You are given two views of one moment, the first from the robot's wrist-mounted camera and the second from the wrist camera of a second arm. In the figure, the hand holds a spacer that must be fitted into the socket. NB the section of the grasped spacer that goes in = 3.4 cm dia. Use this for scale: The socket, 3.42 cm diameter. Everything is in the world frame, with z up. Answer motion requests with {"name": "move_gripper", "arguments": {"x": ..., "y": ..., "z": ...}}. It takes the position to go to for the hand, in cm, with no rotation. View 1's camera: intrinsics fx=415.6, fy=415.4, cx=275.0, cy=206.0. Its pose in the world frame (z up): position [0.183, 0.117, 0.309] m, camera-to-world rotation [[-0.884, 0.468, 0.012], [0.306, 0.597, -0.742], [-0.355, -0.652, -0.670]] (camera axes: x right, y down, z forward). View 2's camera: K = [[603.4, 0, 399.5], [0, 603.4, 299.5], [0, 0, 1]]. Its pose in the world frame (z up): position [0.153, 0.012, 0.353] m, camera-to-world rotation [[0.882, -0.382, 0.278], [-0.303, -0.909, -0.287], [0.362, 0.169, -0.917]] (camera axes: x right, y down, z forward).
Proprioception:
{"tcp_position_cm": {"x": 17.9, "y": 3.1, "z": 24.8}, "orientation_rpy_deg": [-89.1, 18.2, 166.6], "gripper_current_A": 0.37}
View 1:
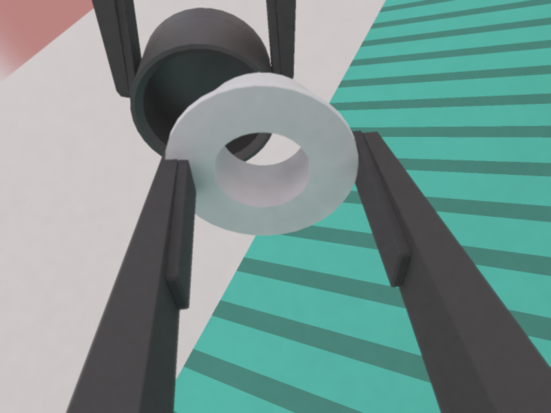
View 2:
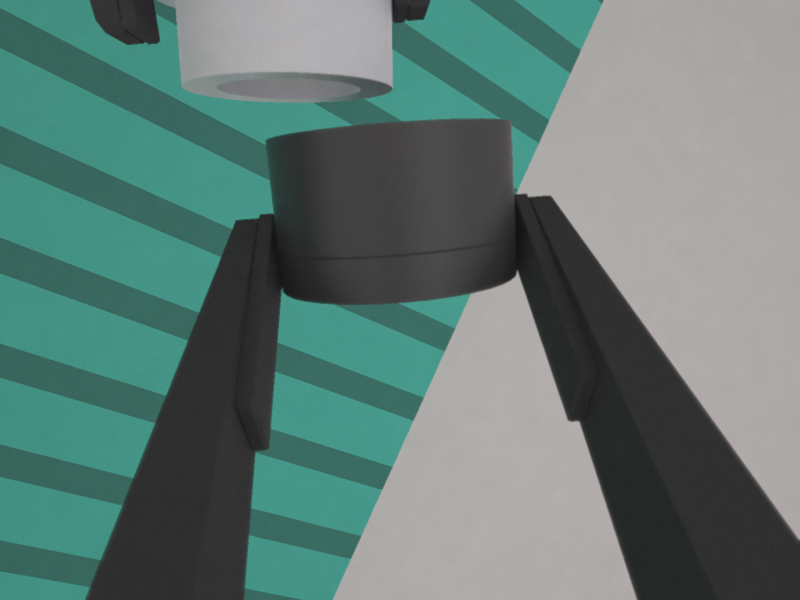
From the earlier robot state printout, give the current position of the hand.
{"x": 17.9, "y": 3.1, "z": 24.8}
